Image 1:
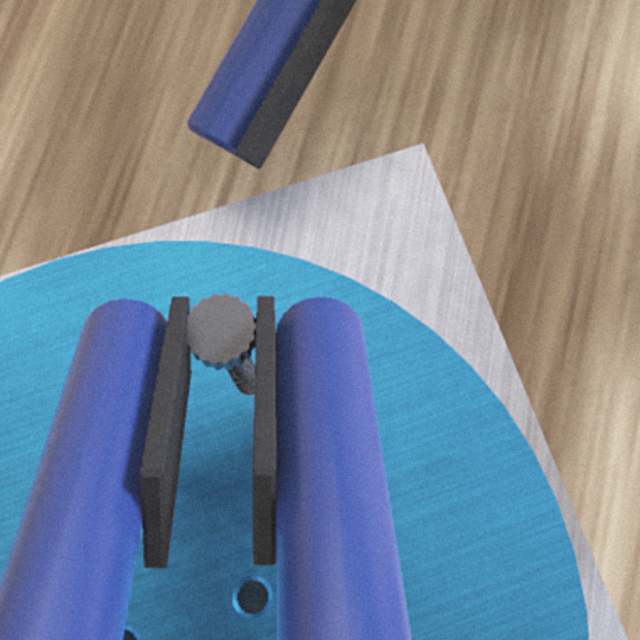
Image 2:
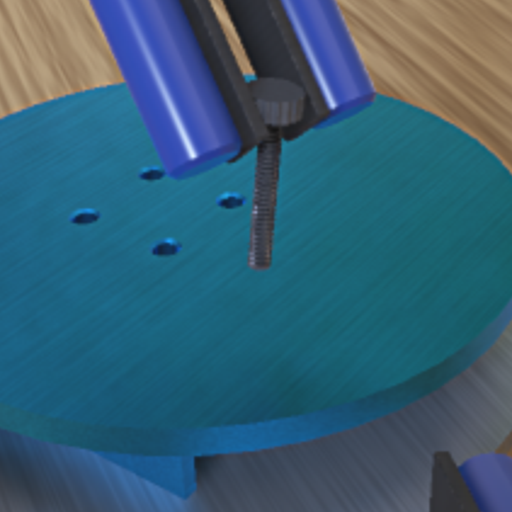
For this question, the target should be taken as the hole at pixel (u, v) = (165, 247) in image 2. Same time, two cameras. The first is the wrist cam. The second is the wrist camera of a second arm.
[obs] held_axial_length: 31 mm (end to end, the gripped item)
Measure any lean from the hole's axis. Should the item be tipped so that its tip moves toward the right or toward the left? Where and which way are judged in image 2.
Its tip should move toward the right.
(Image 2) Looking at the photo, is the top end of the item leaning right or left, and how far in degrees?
Right, 6°
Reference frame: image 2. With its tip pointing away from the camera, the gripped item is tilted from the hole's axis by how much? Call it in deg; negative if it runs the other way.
-2
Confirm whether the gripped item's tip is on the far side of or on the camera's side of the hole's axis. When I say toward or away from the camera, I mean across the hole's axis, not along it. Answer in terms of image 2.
camera's side
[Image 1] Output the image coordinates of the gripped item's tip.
(249, 383)
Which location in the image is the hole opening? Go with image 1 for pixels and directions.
(252, 596)
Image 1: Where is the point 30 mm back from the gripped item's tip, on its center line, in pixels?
(221, 330)
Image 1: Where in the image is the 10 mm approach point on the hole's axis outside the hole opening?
(251, 593)
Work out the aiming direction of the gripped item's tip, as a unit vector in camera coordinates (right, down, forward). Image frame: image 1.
[0.04, 0.40, 0.92]
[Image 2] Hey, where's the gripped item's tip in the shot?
(259, 265)
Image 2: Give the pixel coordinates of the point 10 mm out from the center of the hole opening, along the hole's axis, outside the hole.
(160, 201)
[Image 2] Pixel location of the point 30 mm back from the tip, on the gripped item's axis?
(273, 97)
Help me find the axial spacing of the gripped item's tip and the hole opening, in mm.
12 mm
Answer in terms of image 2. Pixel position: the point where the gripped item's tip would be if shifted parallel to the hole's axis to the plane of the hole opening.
(261, 321)
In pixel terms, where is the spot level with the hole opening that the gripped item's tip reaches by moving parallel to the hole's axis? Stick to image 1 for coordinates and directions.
(250, 398)
